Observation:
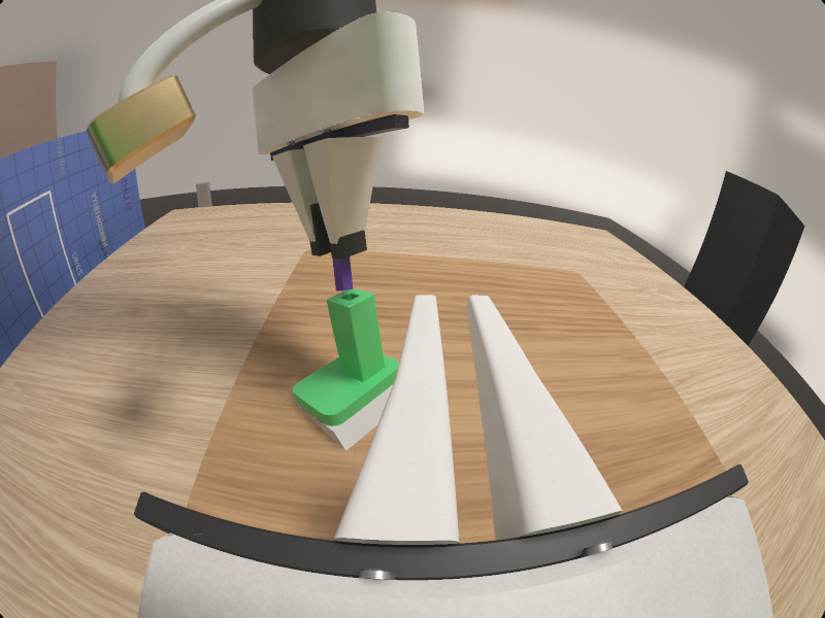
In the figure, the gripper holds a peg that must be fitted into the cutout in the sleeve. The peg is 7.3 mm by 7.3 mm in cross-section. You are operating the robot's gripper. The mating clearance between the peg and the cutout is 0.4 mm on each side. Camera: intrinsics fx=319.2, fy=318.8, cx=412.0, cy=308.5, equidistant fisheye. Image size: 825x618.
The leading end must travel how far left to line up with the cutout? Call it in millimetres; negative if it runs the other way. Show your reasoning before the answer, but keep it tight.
Leading end at (344,289), cutout at (350,296)
Gap along the axis ≈ 3.6 mm
Pushed straight in, it lands at (345,295)
Its miss has a component of 4.3 px left
Scale that way ≈ 1.7 px/mm
Offset = 4.3 / 1.7 = 2.5 mm
Answer: -2.5
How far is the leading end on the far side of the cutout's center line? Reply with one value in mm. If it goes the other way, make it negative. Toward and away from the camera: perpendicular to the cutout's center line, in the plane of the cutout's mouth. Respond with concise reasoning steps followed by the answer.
Leading end at (344,289), cutout at (350,296)
Gap along the axis ≈ 3.6 mm
Pushed straight in, it lands at (345,295)
Its miss has a component of 1.8 px away from the camera
Scale that way ≈ 0.63 px/mm
Offset = 1.8 / 0.63 = 2.9 mm
Answer: 2.9
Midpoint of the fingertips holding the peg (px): (338,252)
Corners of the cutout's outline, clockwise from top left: (340,297), (350,292), (359,295), (349,300)
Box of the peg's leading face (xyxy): [335, 288, 353, 290]
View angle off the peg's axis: 84°
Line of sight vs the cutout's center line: 68°
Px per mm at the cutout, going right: 1.7
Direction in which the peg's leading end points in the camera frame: [0.09, 0.98, 0.18]
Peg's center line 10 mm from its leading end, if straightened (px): (341,273)
